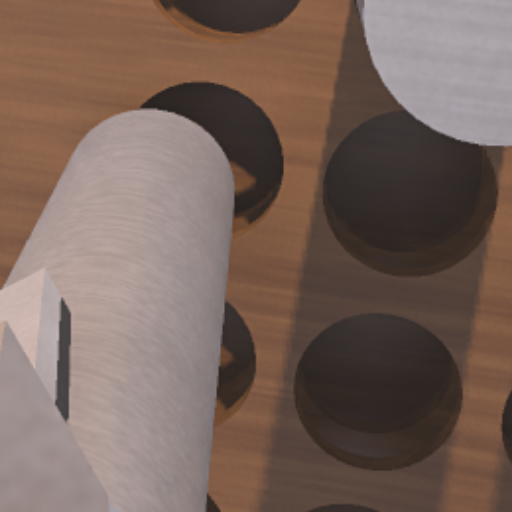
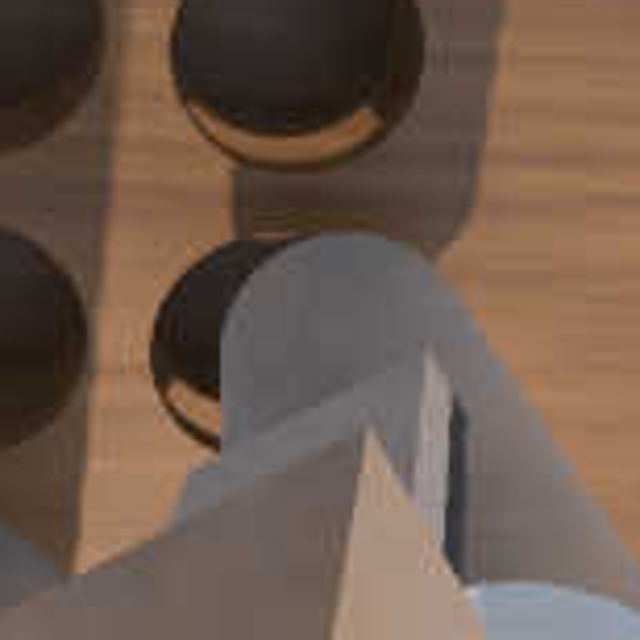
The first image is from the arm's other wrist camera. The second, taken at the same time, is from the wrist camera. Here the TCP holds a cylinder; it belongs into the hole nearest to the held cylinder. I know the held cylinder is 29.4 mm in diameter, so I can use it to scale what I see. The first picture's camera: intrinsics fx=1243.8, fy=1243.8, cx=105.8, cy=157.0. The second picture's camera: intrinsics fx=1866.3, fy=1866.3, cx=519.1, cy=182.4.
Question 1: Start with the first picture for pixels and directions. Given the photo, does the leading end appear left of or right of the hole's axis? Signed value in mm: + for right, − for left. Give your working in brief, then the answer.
Leading end at (149, 191), hole at (199, 164)
Gap along the axis ≈ 11.6 mm
Pushed straight in, it lands at (158, 178)
Its miss has a component of 40.9 px left
Scale that way ≈ 5.49 px/mm
Offset = 40.9 / 5.49 = 7.4 mm
Answer: -7.4
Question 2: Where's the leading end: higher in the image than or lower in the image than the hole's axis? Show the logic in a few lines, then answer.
Leading end at (149, 191), hole at (199, 164)
Gap along the axis ≈ 11.6 mm
Pushed straight in, it lands at (158, 178)
Its miss has a component of 15.9 px down in the image
Scale that way ≈ 5.43 px/mm
Offset = 15.9 / 5.43 = 2.9 mm
Answer: lower
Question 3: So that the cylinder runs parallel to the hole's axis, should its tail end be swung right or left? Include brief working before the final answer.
Leading end at (149, 191)
50 mm back along its center line: (113, 311)
If it were straight, that would be at (93, 264)
The difference has a component of 19.4 px right
At about 7.32 px/mm, that's 19.4 / 7.32 = 2.7 mm
Its tail end leans asin(2.7 / 50) = 3° that way, so its leading end points left
Answer: left
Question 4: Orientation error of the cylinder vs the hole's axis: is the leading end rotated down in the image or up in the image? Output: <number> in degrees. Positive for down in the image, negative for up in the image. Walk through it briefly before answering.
Leading end at (149, 191)
50 mm back along its center line: (113, 311)
If it were straight, that would be at (93, 264)
The difference has a component of 46.2 px down in the image
At about 7.19 px/mm, that's 46.2 / 7.19 = 6.4 mm
Its tail end leans asin(6.4 / 50) = 7° that way, so its leading end points up in the image
Answer: -7
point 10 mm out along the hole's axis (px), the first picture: (193, 174)
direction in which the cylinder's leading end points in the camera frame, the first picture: [0.13, -0.30, 0.95]
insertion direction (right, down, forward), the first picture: [0.18, -0.17, 0.97]
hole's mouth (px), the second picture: (274, 349)
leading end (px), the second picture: (347, 356)
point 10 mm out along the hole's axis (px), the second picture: (282, 379)
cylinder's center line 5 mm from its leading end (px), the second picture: (350, 366)
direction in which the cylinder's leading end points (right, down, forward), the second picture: [-0.17, -0.14, 0.98]
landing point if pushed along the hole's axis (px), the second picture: (334, 322)
